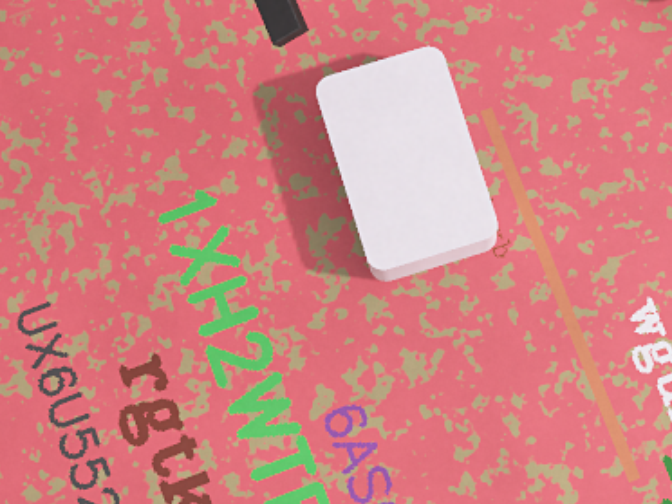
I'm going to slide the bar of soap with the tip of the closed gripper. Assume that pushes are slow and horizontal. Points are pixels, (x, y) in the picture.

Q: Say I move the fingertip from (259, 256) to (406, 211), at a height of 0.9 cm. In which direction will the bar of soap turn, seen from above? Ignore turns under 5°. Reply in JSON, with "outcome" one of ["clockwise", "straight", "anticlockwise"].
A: {"outcome": "anticlockwise"}
